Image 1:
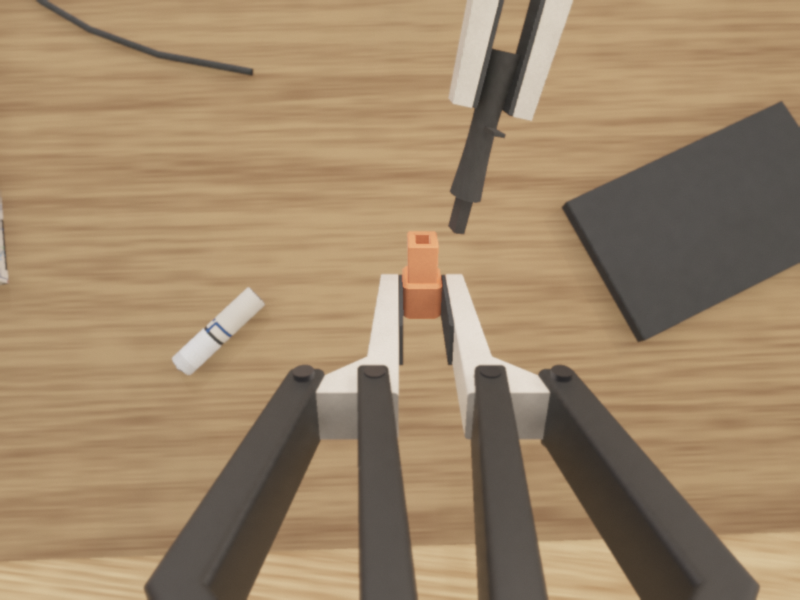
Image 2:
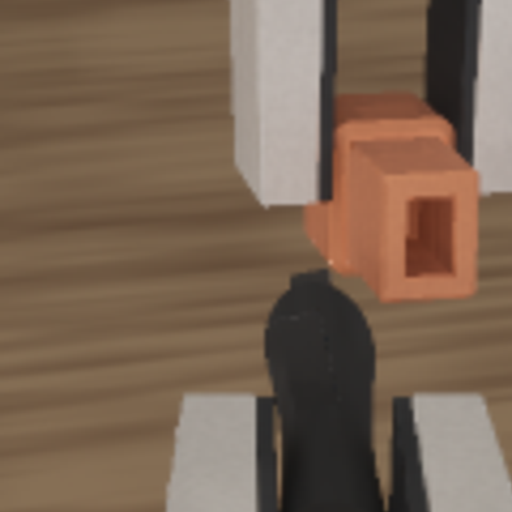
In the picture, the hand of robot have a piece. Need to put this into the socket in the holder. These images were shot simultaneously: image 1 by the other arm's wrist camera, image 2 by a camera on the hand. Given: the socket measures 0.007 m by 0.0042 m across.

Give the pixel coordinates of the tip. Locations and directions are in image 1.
(456, 230)
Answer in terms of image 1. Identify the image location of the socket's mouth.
(422, 238)
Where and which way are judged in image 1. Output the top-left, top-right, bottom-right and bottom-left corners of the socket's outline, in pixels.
(415, 234), (429, 234), (430, 243), (415, 243)
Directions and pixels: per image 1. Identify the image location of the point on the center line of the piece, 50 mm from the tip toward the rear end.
(502, 53)
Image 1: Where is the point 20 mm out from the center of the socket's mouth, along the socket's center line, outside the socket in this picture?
(424, 172)
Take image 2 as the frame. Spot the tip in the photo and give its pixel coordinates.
(316, 302)
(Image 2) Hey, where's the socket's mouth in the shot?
(430, 238)
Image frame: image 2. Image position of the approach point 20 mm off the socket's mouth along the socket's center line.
(499, 311)
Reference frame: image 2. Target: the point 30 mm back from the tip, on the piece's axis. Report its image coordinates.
(328, 451)
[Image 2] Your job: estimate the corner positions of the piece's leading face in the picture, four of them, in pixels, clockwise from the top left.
(290, 274), (328, 266), (341, 330), (304, 338)
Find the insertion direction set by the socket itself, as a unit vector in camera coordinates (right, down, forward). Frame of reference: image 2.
[-0.22, -0.41, 0.89]
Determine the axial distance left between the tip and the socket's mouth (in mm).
0.5 mm
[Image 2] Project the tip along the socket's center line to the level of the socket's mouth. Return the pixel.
(314, 300)
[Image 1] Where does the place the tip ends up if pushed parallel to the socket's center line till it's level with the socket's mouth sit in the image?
(455, 232)
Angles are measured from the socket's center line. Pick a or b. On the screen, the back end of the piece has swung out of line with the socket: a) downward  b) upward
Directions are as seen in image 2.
a
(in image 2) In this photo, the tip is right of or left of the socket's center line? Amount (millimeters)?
Left, 10.3 mm
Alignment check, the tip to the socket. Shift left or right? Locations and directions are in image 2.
Right
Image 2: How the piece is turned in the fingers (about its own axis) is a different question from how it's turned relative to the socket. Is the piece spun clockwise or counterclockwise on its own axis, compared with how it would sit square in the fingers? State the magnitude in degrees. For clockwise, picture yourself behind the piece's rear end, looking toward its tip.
Counterclockwise, 12.5°
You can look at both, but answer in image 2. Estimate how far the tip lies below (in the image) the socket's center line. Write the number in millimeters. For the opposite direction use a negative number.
+4.9
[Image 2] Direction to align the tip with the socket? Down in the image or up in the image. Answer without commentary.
Up
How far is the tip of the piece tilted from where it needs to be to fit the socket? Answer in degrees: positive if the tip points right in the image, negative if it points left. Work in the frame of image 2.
+11.6°
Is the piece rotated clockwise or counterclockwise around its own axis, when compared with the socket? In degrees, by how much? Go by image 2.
Counterclockwise, 12.5°
